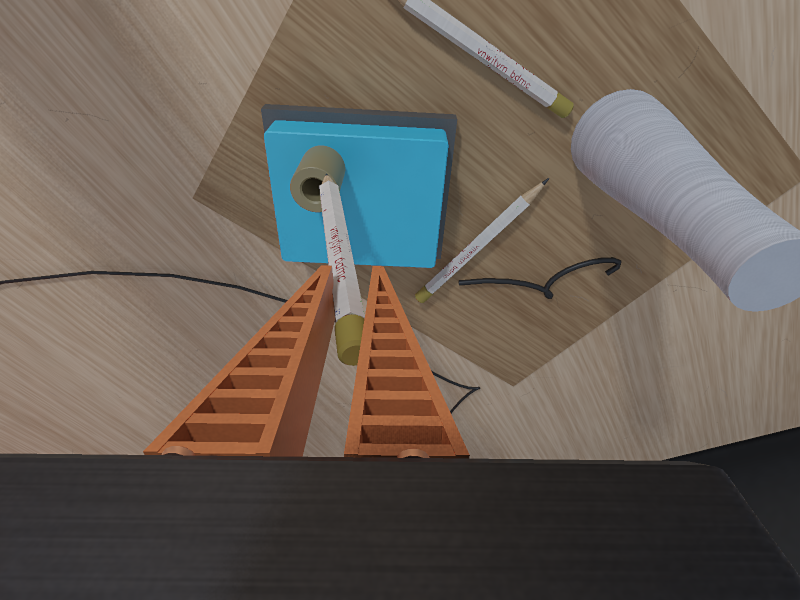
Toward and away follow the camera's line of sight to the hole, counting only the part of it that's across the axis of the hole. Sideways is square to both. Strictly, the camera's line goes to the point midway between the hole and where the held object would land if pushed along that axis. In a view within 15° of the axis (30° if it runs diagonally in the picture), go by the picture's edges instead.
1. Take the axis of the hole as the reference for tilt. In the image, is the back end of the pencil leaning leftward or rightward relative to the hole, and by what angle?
Rightward, 11°

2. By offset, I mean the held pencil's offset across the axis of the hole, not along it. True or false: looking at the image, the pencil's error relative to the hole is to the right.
True

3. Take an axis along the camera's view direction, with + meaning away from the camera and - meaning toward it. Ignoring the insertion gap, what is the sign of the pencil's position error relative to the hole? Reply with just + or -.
-

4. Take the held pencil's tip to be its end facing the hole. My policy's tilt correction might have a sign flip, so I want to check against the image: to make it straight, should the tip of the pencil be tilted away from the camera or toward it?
The tip should be tilted toward the camera.
